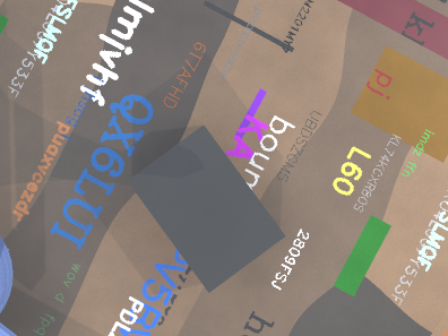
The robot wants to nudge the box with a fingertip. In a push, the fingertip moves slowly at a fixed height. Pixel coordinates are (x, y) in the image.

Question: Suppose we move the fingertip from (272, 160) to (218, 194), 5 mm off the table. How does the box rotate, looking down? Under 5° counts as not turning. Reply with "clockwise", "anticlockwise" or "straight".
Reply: straight

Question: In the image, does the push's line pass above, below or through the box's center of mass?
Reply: Through it

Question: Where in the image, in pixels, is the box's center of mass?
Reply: (206, 206)
